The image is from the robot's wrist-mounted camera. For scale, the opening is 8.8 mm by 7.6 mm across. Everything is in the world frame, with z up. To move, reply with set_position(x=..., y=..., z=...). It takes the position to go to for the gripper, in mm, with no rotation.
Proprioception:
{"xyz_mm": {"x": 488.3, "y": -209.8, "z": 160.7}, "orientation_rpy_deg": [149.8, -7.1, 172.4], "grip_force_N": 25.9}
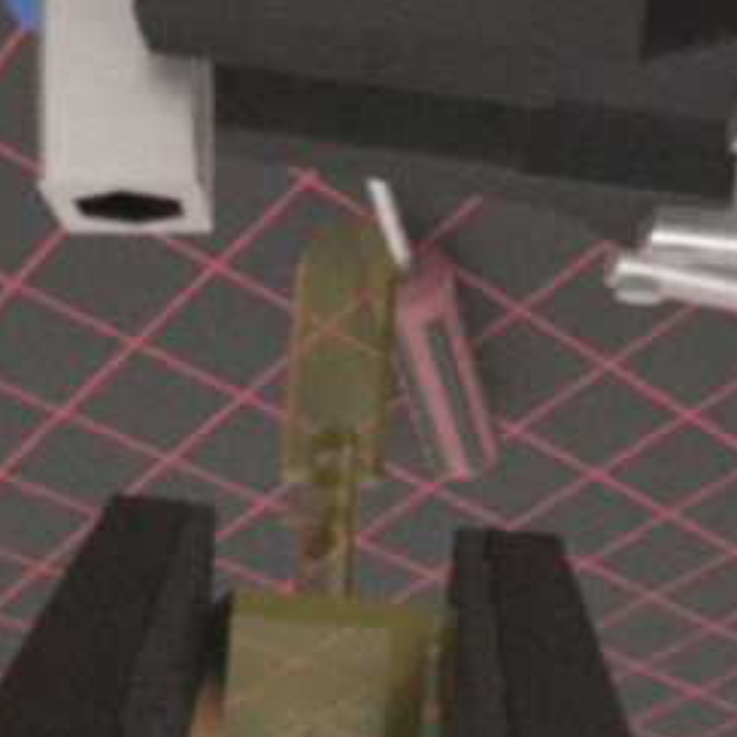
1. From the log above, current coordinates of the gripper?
{"x": 488.3, "y": -209.8, "z": 160.7}

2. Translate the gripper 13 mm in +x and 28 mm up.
set_position(x=501.3, y=-209.8, z=188.7)
